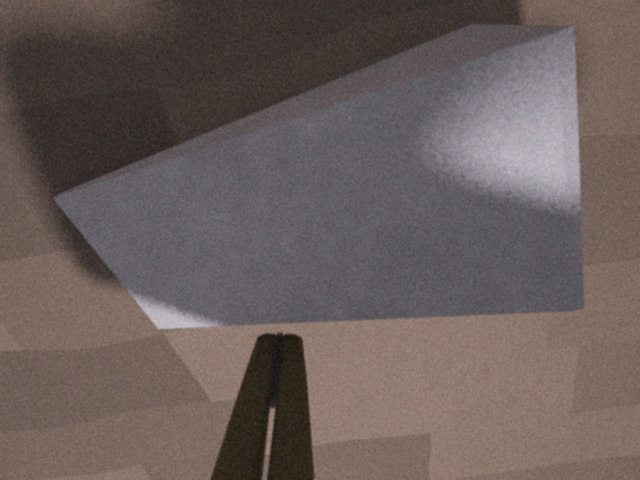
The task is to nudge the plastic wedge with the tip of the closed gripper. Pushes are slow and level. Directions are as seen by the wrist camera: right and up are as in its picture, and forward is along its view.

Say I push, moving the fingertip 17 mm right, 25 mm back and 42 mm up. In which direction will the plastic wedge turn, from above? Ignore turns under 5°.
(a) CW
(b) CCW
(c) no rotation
a
